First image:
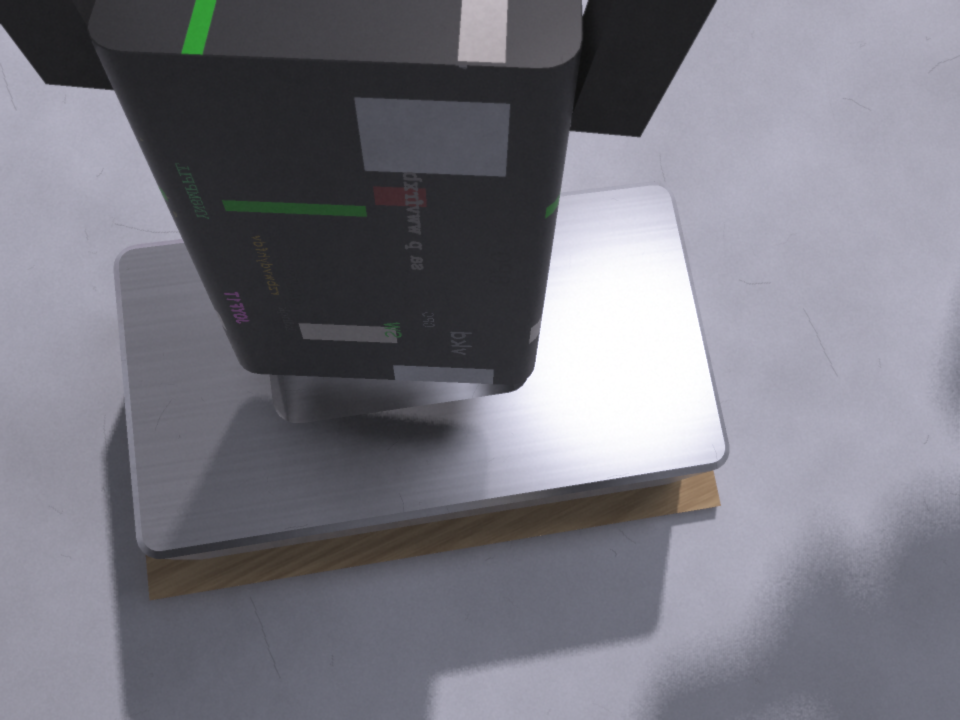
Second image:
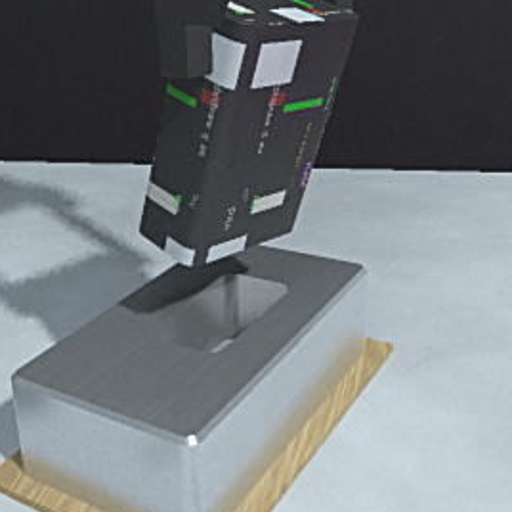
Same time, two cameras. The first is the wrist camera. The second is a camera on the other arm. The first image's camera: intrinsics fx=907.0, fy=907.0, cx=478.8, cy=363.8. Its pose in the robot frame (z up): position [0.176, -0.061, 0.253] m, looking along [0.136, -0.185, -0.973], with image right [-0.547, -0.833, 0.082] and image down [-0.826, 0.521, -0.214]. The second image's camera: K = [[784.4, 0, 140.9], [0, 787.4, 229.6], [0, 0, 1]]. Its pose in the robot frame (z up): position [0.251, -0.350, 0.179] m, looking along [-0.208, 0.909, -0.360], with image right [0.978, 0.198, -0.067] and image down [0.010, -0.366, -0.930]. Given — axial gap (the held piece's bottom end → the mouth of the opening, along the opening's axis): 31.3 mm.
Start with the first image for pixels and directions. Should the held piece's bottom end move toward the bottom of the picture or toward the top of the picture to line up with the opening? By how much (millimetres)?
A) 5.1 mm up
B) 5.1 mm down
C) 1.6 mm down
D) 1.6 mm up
D
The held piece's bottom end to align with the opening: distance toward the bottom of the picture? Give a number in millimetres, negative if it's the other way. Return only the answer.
-1.6
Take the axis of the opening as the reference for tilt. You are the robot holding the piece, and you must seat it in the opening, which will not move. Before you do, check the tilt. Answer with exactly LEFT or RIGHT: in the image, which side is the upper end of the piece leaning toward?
LEFT
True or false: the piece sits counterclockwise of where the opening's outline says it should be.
False.
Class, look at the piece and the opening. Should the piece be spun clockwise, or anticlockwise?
anticlockwise
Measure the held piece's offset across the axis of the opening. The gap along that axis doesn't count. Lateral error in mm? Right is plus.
-1.3 mm
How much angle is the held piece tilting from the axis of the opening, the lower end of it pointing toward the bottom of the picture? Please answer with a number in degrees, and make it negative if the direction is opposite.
16
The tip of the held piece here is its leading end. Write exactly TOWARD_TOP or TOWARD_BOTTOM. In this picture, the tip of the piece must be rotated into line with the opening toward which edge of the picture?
TOWARD_TOP
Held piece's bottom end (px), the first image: x=390, y=317
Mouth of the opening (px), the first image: x=397, y=346
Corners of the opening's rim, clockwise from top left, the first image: x=261, y=303, x=512, y=270, x=533, y=389, x=275, y=427
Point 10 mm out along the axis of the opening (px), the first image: x=397, y=335
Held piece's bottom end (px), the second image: x=218, y=229
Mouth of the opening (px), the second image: x=222, y=309
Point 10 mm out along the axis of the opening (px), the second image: x=221, y=285
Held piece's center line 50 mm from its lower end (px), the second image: x=251, y=100
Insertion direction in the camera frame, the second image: [0.07, 0.93, 0.36]
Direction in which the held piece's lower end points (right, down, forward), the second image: [-0.17, 0.85, 0.49]
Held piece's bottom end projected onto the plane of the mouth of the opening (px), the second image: x=221, y=306
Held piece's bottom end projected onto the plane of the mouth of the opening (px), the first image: x=392, y=352
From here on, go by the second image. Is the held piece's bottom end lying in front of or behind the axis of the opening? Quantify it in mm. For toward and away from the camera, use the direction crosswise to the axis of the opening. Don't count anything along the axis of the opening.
Behind, 2.0 mm
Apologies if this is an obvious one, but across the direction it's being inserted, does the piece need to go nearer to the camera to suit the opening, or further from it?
nearer
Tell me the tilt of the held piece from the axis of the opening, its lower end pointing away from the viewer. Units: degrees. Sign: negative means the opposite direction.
8
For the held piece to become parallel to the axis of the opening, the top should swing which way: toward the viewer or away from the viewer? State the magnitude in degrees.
Away, 8 degrees
